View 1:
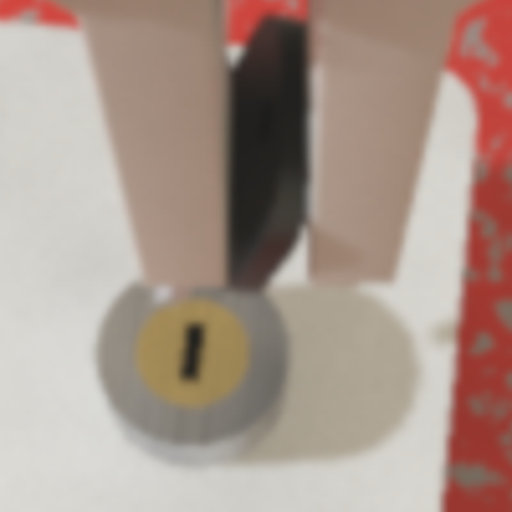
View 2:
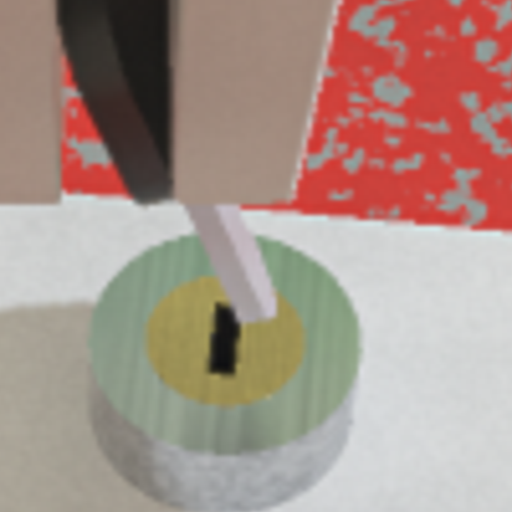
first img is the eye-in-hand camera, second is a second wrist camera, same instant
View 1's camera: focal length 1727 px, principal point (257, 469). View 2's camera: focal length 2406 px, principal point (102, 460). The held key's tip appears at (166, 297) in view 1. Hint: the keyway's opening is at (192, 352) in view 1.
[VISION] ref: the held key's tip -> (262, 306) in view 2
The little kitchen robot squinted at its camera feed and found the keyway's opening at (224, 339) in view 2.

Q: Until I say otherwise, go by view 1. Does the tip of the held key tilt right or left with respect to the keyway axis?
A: Left

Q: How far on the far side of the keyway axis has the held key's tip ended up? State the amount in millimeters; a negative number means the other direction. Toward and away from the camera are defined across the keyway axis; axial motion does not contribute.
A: 4

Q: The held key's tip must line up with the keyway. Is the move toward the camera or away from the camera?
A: Toward

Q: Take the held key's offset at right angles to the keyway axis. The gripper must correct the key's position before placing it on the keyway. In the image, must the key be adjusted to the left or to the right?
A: To the right

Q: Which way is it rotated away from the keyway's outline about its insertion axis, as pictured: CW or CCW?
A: CCW

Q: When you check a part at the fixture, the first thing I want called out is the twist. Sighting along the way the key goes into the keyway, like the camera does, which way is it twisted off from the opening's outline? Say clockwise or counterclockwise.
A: counterclockwise
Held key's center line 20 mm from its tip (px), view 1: (216, 222)
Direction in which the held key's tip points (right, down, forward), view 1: [-0.29, 0.27, 0.92]
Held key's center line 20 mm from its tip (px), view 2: (189, 146)
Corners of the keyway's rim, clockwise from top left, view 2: (214, 303), (243, 305), (235, 376), (206, 374)
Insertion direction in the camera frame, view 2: [0.01, 0.54, 0.84]
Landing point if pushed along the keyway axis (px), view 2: (257, 372)
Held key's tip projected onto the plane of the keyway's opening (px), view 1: (171, 325)

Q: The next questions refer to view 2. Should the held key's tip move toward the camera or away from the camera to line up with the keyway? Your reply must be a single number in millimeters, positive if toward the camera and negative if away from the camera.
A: -3
